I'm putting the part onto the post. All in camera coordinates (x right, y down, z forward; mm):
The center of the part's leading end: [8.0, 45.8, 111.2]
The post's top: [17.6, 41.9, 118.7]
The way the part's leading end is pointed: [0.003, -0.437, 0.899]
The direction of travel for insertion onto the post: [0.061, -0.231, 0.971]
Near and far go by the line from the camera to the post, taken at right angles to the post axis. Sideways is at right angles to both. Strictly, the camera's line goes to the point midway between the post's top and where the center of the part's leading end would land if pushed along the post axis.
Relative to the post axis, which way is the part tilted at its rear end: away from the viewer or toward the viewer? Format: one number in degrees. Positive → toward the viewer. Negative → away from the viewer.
-13

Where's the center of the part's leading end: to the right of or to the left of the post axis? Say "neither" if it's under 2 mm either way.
left

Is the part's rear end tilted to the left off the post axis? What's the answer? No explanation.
no

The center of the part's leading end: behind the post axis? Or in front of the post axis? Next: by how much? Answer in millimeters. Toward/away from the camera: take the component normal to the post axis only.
1 mm behind
